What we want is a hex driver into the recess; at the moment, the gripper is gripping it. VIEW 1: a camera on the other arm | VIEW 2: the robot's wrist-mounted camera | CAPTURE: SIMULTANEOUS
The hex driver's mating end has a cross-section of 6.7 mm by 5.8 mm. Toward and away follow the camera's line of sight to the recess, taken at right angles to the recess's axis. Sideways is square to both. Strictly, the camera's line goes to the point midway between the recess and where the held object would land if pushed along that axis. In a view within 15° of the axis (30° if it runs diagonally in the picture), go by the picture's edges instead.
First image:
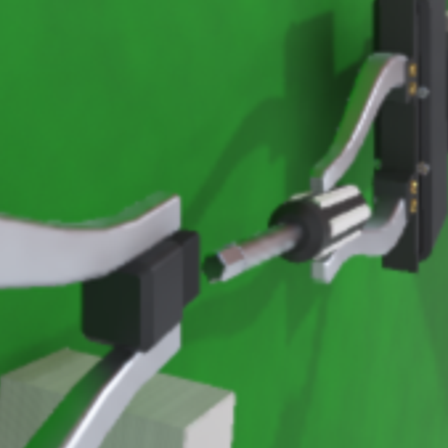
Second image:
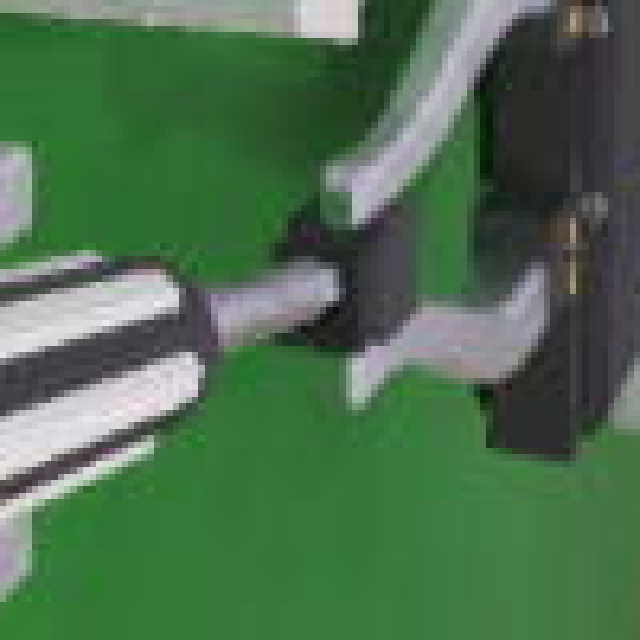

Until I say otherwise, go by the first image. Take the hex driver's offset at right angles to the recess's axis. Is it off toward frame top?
No

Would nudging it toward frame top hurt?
No

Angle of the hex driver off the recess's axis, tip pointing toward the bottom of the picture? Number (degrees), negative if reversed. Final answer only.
-7

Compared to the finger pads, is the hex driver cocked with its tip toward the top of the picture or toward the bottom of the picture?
Up
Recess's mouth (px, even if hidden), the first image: (173, 259)
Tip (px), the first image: (213, 267)
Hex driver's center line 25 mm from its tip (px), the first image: (256, 249)
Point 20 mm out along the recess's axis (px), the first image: (214, 228)
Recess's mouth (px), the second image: (314, 299)
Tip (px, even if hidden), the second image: (314, 286)
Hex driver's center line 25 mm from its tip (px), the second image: (244, 309)
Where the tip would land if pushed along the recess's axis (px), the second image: (343, 262)
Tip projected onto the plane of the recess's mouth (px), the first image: (190, 287)
